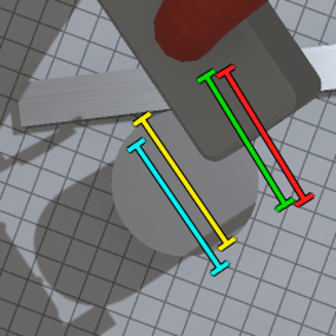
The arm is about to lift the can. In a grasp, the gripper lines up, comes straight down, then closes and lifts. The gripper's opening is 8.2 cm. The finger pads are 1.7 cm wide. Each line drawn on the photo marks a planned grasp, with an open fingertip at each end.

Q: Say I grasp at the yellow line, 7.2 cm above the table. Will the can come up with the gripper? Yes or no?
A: Yes
